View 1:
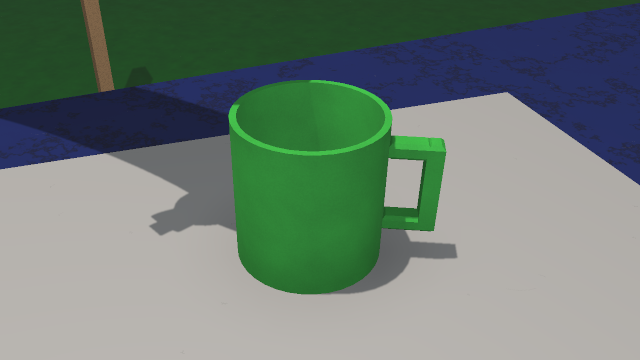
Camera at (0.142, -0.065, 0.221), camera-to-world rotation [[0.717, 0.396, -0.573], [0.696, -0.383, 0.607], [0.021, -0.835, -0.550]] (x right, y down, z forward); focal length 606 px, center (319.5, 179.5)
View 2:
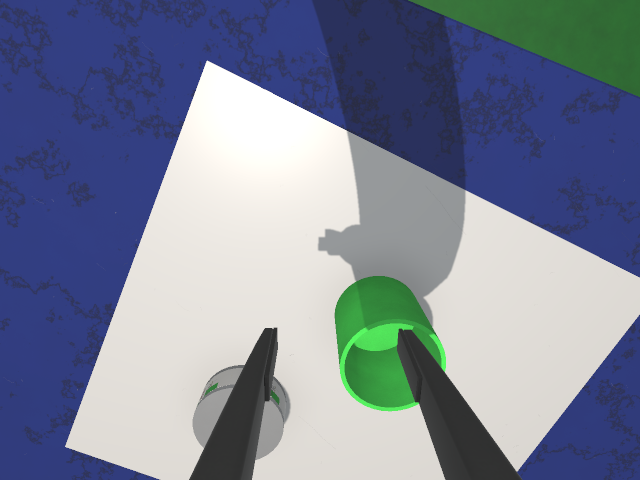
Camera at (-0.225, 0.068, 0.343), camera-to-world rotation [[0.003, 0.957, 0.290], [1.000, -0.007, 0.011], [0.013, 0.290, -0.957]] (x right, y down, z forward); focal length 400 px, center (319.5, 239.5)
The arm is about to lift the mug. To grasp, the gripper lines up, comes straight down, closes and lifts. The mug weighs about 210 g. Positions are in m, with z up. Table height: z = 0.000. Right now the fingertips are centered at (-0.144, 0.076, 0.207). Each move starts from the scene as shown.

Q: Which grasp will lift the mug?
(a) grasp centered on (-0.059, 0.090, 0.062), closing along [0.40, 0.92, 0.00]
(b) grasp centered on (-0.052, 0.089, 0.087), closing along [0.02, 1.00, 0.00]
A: (a)

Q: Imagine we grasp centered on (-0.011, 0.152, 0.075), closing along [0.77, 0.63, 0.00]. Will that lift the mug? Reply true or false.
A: true

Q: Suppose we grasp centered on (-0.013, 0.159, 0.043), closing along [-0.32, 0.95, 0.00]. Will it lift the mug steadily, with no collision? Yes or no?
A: No

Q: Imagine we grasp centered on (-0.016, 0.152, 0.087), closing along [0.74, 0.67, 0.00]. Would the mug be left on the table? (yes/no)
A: yes

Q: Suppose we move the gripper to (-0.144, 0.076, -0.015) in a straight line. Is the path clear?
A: No.

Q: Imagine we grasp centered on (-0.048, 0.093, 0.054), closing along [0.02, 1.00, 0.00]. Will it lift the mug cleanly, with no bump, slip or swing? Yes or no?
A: Yes

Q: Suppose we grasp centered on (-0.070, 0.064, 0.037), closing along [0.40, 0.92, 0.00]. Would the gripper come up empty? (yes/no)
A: yes

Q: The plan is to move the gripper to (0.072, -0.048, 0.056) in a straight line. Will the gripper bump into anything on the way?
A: No
